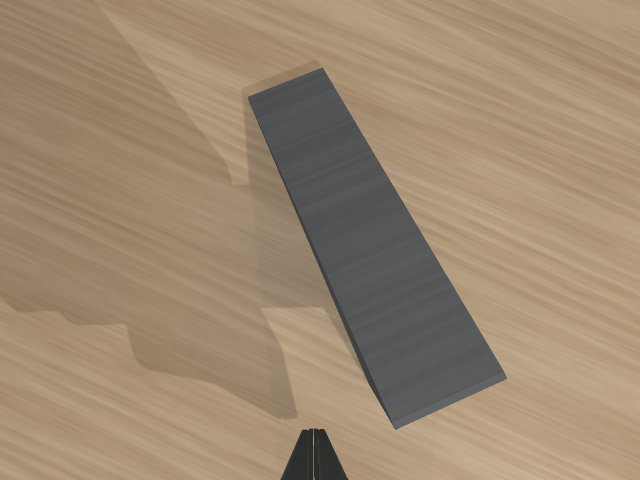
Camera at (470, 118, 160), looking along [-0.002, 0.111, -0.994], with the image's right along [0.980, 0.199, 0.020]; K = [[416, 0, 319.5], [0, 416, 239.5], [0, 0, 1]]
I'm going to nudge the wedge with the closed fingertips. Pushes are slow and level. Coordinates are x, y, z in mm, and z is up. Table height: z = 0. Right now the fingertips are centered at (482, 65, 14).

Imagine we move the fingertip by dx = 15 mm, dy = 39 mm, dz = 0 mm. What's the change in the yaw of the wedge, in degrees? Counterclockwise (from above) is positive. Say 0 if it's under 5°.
16

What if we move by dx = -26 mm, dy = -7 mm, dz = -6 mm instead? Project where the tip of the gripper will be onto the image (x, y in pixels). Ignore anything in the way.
(235, 447)
